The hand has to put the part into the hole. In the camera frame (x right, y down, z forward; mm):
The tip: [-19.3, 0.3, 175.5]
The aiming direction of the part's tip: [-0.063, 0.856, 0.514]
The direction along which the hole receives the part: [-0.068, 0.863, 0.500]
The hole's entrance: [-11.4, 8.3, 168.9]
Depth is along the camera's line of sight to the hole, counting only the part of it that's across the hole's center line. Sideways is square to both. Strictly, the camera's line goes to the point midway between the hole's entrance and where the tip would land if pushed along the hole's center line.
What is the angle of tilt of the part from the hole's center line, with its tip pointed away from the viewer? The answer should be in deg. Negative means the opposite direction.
1
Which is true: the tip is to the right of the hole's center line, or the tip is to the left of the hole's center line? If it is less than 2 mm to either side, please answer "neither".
left
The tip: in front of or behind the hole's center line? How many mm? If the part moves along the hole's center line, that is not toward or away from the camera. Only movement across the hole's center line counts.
10.2 mm behind
